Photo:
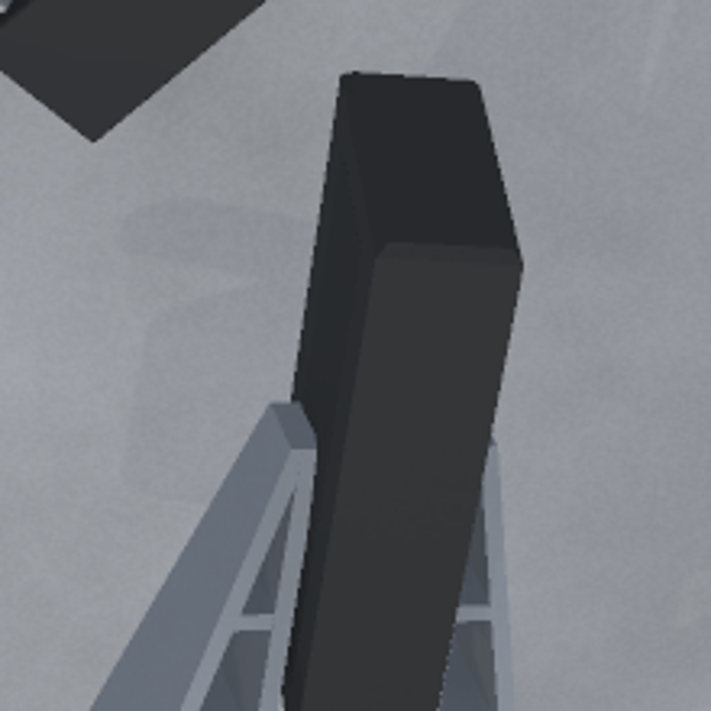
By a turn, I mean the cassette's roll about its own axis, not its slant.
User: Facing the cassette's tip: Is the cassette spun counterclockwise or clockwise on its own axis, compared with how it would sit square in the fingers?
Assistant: clockwise
